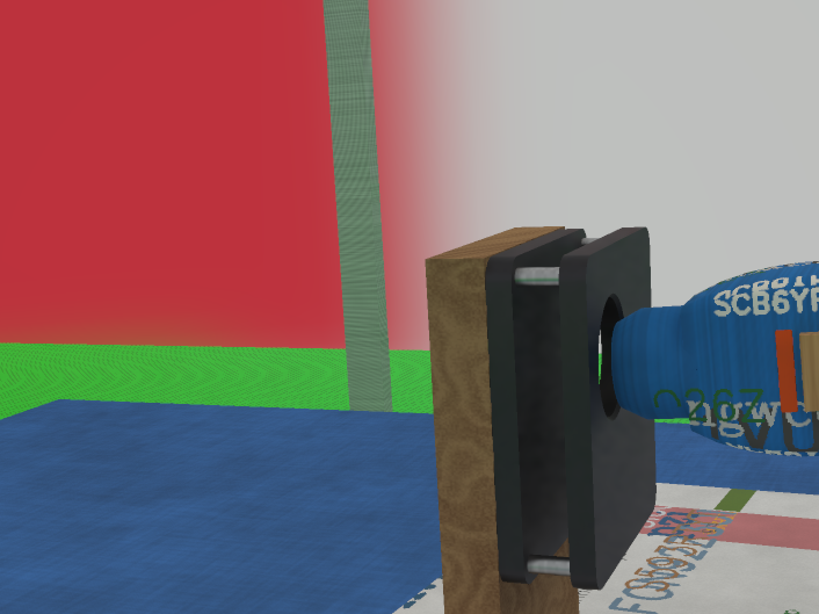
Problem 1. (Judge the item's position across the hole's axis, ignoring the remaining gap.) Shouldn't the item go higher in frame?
Yes
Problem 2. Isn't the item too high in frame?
No
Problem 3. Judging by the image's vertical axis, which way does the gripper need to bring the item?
Up
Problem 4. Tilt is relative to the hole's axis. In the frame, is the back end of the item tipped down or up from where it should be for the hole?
up
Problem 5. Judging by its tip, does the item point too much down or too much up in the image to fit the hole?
down
